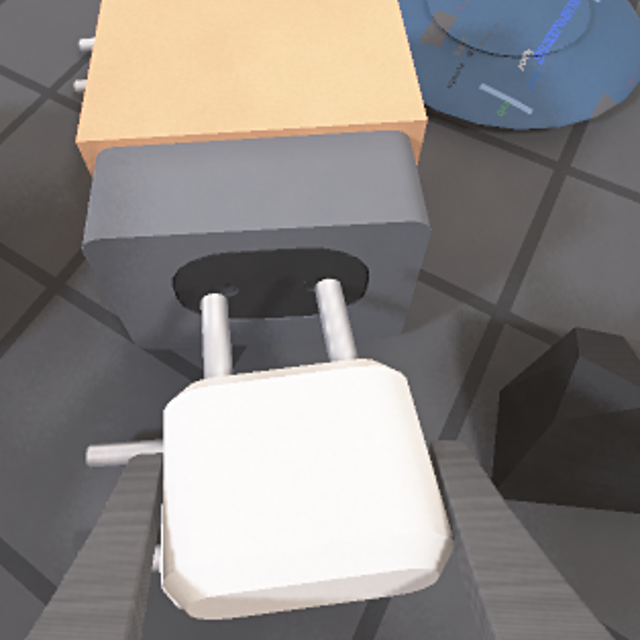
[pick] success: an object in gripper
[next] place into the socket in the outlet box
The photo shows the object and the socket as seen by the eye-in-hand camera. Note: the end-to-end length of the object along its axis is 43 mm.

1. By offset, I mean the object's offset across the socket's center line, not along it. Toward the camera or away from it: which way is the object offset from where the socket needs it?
Toward

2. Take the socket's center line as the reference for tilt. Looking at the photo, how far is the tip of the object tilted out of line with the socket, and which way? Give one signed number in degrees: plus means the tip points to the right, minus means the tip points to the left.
-5°

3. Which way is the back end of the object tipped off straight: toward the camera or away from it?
The back end is tipped toward the camera.
